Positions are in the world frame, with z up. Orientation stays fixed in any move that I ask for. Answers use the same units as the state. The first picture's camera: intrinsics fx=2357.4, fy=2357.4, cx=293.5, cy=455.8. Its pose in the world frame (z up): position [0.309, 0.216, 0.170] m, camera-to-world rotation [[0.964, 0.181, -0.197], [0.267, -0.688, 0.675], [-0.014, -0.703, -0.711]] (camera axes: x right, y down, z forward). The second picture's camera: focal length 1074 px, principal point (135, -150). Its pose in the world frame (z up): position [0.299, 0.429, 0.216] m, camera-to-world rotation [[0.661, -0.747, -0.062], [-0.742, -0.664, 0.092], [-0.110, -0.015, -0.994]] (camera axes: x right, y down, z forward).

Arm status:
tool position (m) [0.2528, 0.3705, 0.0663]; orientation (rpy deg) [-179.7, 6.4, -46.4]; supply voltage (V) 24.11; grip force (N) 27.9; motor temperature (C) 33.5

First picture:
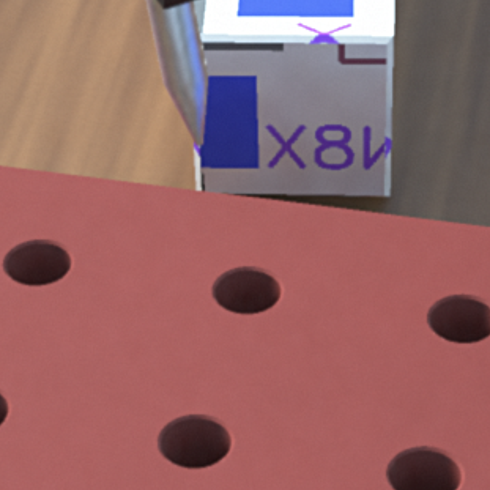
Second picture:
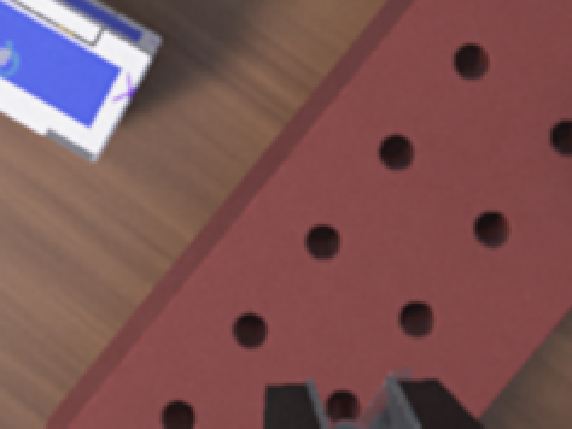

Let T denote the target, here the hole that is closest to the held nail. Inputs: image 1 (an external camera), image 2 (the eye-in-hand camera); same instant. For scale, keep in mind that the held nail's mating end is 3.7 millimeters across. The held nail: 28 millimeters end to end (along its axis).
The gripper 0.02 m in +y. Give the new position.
[0.2528, 0.3905, 0.0663]

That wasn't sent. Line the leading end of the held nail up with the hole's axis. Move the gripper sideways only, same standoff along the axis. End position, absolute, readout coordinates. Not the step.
[0.2533, 0.3638, 0.0663]
